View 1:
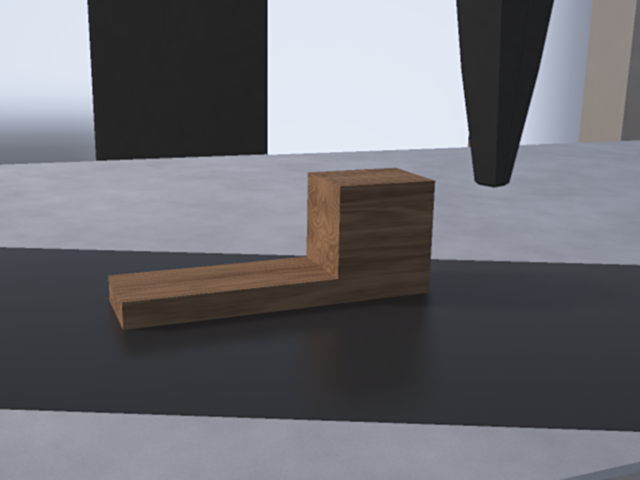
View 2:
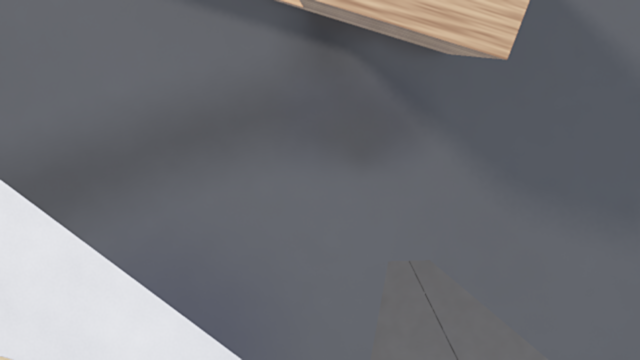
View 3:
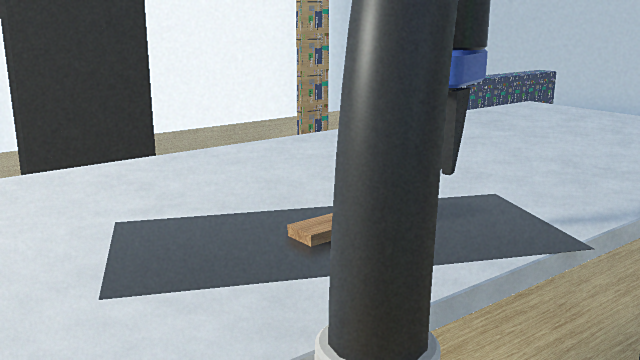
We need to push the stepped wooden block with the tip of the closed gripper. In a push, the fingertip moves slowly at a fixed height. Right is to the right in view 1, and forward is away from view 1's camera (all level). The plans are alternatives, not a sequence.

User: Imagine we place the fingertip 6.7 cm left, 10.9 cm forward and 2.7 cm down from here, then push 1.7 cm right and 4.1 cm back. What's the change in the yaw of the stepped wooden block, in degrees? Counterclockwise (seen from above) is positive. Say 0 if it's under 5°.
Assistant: -16

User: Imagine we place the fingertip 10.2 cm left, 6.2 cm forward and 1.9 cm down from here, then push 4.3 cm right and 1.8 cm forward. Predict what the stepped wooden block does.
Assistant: It slides, and turns clockwise by about 15° (seen from above).

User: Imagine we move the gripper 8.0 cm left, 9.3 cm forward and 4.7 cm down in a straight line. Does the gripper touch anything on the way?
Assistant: Yes.

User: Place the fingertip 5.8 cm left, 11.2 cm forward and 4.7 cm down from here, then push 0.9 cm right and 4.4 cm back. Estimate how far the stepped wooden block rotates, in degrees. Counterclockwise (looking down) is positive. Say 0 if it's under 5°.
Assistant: -17

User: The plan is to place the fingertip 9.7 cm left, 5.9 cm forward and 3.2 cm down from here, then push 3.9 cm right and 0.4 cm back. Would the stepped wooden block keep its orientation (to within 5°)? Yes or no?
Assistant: Yes

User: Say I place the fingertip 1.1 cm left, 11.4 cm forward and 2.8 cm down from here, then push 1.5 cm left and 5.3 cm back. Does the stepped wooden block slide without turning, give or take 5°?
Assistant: No
